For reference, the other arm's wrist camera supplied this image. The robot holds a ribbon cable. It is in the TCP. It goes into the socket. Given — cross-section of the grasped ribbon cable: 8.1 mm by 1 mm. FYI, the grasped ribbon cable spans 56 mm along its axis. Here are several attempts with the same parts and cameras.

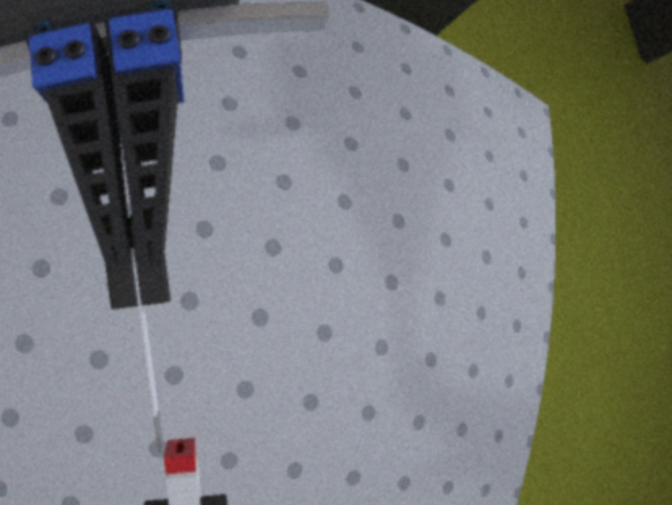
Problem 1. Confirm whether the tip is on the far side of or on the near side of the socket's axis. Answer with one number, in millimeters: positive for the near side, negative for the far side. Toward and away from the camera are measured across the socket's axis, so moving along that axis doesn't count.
-2.0
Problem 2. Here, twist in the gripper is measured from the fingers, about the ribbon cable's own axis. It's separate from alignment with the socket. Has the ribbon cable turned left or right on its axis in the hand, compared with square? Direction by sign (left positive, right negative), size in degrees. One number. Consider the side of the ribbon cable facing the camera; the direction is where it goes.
0
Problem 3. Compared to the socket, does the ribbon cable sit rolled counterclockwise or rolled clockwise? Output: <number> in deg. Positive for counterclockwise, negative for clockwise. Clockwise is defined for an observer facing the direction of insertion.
0
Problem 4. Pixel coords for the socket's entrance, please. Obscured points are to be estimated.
[180, 446]
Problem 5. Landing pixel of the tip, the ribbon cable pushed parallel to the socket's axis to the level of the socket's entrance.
[160, 447]
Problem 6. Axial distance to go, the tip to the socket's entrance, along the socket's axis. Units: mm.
0.2 mm

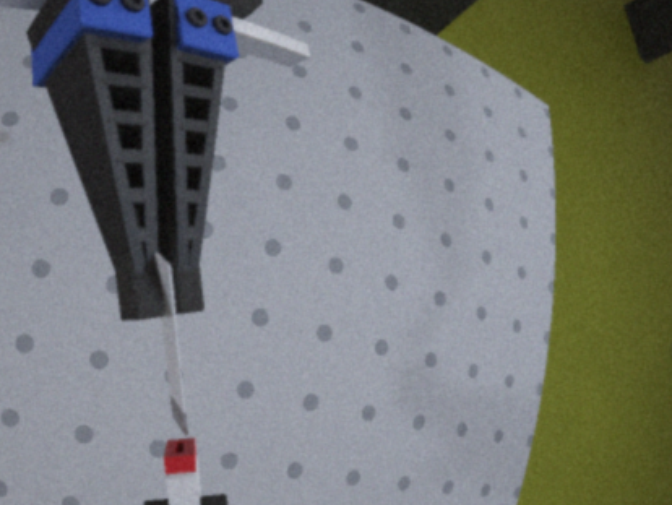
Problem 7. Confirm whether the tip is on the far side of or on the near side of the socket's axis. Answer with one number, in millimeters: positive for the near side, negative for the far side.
-4.9
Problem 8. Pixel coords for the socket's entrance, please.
[180, 446]
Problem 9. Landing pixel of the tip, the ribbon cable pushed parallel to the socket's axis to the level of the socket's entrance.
[182, 441]
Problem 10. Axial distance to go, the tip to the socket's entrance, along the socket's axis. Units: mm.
4.7 mm
